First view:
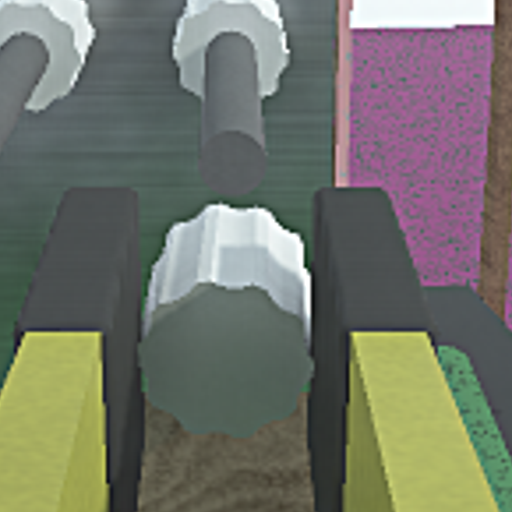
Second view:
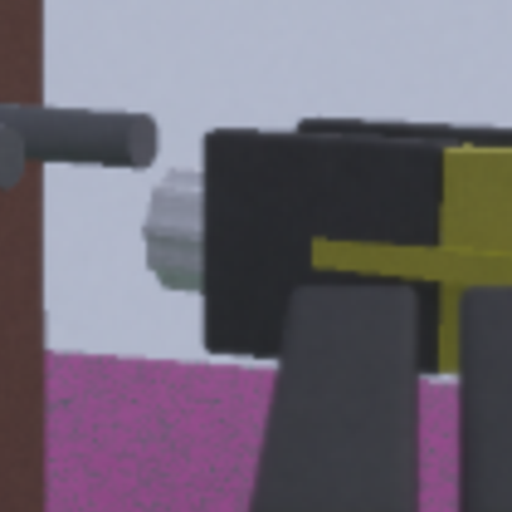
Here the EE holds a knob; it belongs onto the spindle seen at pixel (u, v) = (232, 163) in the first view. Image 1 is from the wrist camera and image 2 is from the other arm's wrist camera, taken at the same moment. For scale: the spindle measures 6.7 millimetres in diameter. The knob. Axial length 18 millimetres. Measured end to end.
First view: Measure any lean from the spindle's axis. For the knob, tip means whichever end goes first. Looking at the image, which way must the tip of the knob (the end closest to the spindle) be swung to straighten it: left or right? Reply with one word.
left
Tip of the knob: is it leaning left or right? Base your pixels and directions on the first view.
Right.
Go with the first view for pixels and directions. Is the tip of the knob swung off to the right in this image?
Yes.
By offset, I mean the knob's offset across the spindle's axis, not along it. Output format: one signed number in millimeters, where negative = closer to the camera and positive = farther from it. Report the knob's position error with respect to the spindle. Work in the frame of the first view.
9.9
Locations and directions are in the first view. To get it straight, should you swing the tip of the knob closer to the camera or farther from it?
farther
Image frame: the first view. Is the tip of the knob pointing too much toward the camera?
Yes
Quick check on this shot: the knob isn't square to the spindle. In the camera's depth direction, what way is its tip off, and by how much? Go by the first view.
Toward the camera, 1.9°
